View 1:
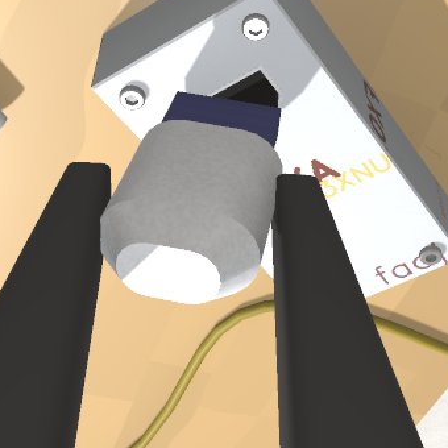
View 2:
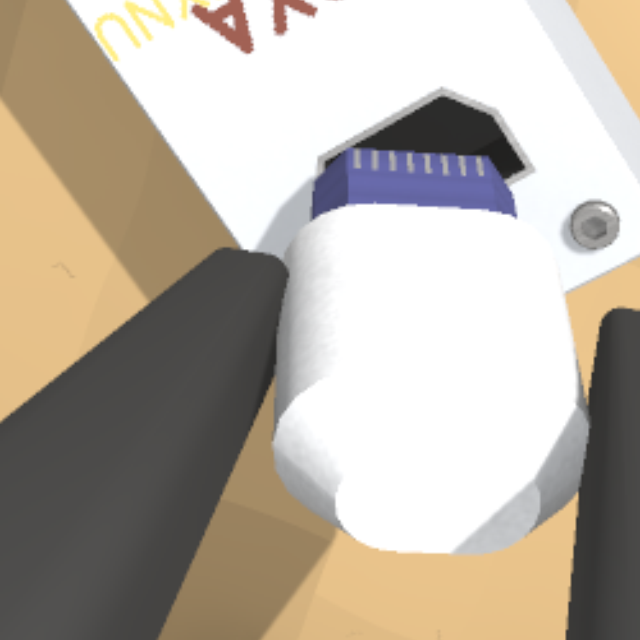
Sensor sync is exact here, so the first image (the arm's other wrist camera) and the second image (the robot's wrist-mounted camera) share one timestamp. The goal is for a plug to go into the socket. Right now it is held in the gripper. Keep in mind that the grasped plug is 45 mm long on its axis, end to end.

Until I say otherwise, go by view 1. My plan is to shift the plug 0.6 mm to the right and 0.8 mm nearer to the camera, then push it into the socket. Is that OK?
No. That move goes the wrong way. Tilt the plug's rear end 10 degrees to the right and 8 degrees further from the camera, pivoting on its tip. Twist it 38 degrees anticlockwise, as seen from its rear end. Move the plug 0.6 mm to the right and 0.8 mm further from the camera. Then guide it straight in.
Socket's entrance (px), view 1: [230, 113]
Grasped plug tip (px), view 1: [227, 122]
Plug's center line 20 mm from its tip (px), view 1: [204, 181]
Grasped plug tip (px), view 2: [412, 195]
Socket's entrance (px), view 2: [411, 172]
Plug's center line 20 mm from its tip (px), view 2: [422, 314]
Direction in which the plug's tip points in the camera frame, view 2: [-0.02, -0.54, 0.84]
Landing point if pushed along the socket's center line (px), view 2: [417, 180]
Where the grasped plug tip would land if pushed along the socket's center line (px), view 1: [227, 109]
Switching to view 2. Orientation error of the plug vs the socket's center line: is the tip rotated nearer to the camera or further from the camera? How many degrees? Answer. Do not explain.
6 degrees nearer
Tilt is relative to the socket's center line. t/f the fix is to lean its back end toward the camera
true
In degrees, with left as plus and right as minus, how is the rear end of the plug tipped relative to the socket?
-12°
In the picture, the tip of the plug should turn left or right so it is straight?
right
